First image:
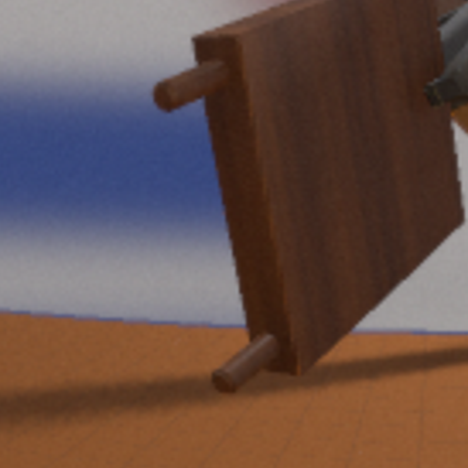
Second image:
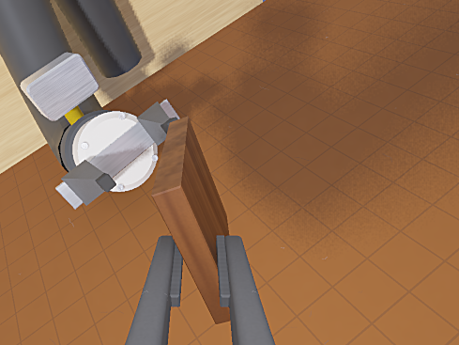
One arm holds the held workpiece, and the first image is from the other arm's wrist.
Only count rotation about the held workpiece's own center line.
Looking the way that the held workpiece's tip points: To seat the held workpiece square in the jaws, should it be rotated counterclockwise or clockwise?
Clockwise
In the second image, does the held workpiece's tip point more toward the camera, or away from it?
Away
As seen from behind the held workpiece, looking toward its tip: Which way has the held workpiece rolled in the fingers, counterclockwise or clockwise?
Counterclockwise
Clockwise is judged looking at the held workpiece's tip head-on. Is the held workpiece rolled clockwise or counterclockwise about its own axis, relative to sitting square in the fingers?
Clockwise
